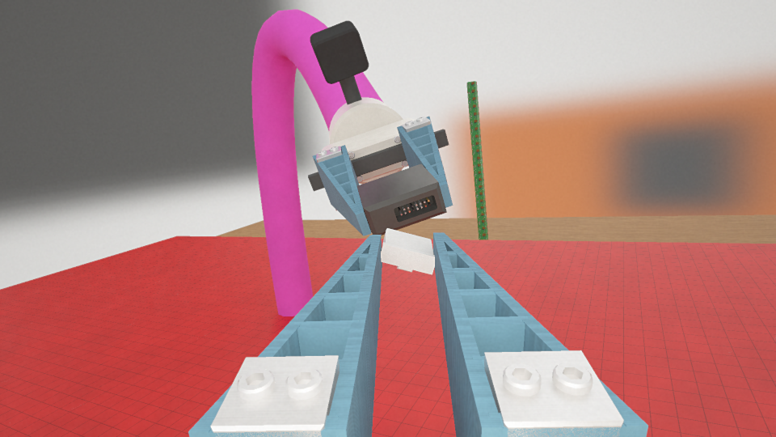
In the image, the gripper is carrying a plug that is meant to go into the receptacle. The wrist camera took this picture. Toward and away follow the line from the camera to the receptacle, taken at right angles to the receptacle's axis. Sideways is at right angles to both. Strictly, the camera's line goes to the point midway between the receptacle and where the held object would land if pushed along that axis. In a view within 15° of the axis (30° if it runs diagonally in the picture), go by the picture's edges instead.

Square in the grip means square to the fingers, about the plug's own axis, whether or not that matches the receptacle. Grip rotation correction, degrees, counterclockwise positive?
+17°
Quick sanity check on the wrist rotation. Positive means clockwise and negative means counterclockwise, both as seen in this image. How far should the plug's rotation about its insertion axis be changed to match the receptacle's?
-32°
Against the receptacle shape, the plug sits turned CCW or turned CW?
CW
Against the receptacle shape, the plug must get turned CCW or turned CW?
CCW
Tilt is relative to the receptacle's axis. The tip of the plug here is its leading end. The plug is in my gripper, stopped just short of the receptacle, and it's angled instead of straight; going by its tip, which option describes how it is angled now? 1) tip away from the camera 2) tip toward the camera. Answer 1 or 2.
1
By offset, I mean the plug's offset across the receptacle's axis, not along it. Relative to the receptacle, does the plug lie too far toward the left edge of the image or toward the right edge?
It lies too far toward the left edge.
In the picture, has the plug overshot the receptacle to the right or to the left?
It has overshot to the left.
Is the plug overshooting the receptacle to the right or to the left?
left
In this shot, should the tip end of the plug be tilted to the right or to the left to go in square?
It should be tilted to the left.
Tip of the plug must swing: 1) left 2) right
1
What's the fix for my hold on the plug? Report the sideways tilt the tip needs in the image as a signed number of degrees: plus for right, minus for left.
-7°
